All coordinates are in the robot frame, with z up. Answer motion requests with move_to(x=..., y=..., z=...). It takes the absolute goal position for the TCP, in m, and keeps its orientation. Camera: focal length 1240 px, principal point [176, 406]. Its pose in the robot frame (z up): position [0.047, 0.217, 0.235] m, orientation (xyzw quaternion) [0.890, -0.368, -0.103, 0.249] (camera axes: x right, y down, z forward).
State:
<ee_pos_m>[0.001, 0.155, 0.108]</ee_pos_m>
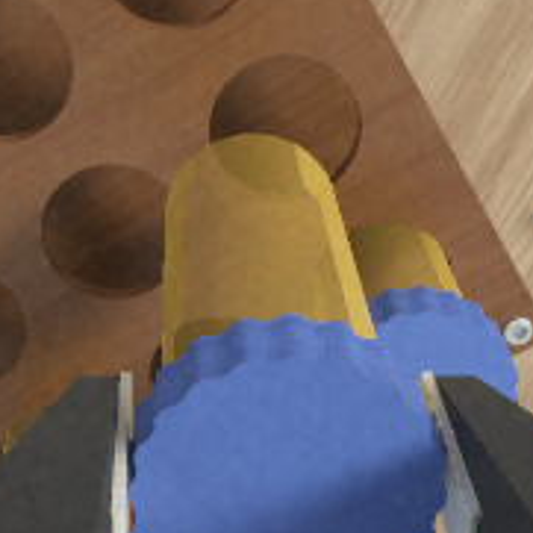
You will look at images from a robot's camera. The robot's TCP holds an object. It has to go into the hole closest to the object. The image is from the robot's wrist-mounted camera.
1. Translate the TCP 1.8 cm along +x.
move_to(x=0.019, y=0.155, z=0.108)
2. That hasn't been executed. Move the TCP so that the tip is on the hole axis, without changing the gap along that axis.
move_to(x=0.008, y=0.150, z=0.108)
